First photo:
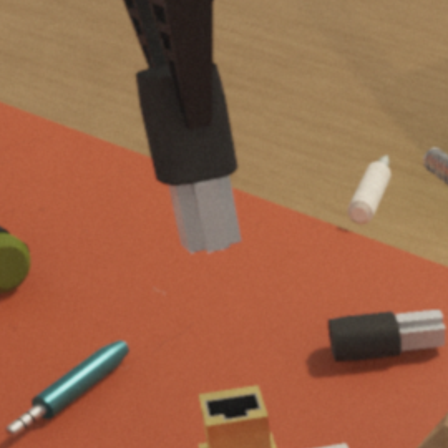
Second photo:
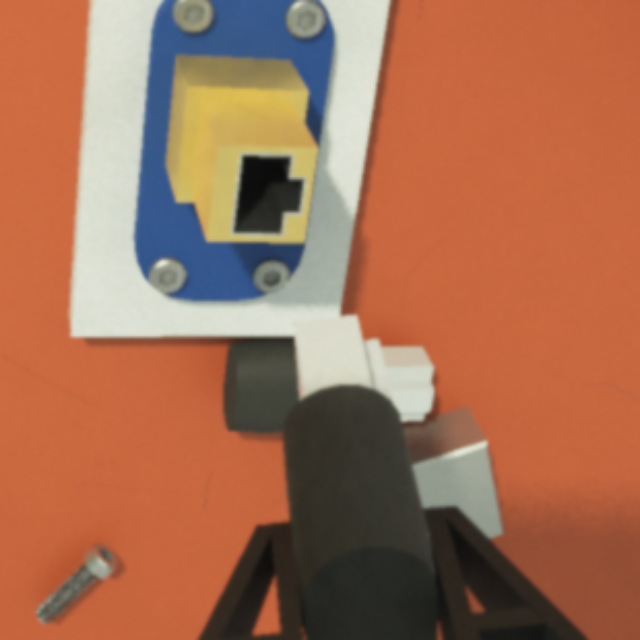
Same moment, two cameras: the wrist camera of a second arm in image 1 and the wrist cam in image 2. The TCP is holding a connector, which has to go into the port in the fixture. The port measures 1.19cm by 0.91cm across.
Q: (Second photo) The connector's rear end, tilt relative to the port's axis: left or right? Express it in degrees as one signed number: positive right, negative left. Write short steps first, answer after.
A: Leading end at [327, 362]
30 mm back along its center line: [362, 566]
If it were straight, that would be at [408, 554]
The difference has a component of 46.5 px left
At about 11.57 px/mm, that's 46.5 / 11.57 = 4.0 mm
Its rear end leans asin(4.0 / 30) = 8° that way, so its leading end points right
So: -8
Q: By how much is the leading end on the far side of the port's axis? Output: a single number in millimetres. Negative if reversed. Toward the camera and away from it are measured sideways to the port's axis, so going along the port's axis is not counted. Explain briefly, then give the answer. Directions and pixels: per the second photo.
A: The second photo: leading end at [327, 362], port at [262, 194]
The first photo: leading end at [211, 243], port at [232, 405]
Let g be the gap along the axis, d the offset away from the second photo's camera, and s the offset to the right in the second photo
s ≈ -0.5 mm
In the second photo it looks 19.3 mm out along the axis: 0.48 g + 0.88 d = 19.3
In the first photo it looks 35.4 mm out along the axis: 0.84 g - 0.28 d - 0.47 s = 35.4
Solving: g = 41.6 mm, d = -0.8 mm
So: -0.8
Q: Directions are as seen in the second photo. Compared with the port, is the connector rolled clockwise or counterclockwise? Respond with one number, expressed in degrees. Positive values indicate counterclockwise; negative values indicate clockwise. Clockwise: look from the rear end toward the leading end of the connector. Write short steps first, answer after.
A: Across its leading end, its midline runs from [287, 365] to [368, 358]
Matched to the port, that would run from [287, 359] to [368, 364]
So it's rolled about 11° counterclockwise
So: +11
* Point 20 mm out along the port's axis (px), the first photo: [222, 332]
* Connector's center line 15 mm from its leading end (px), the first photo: [197, 175]
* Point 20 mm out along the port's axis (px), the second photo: [292, 266]
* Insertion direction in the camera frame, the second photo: [-0.21, -0.40, 0.89]
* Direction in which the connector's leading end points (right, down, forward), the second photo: [-0.08, -0.43, 0.90]
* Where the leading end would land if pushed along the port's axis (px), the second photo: [256, 191]
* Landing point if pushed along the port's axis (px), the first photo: [234, 403]
